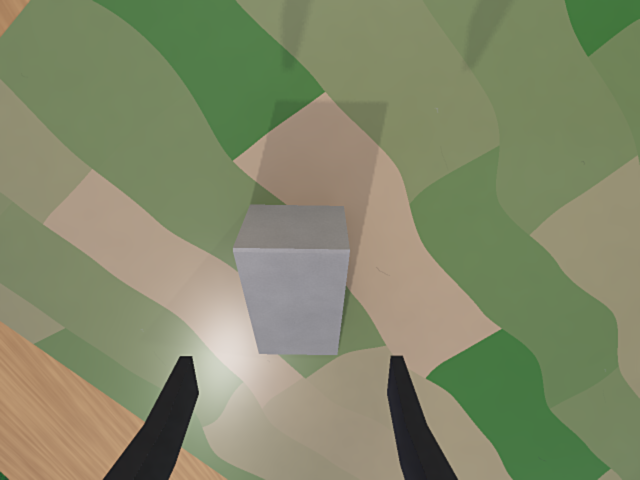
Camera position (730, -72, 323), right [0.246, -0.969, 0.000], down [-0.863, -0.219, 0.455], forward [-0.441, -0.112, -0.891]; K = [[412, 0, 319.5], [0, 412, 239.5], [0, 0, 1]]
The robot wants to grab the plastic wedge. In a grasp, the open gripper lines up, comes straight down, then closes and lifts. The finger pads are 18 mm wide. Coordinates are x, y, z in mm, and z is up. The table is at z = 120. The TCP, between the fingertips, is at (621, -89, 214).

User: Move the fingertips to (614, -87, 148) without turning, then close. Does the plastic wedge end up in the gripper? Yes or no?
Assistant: Yes

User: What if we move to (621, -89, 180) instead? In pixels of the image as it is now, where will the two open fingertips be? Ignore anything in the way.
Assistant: (216, 316) and (376, 316)

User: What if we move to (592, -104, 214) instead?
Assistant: (224, 435) and (399, 435)

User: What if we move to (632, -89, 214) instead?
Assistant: (199, 353) and (398, 352)

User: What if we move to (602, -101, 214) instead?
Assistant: (219, 417) and (400, 417)

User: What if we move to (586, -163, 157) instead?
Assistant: (354, 368) and (482, 368)

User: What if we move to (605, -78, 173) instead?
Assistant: (190, 330) and (340, 330)

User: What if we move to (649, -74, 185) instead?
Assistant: (184, 261) and (363, 261)
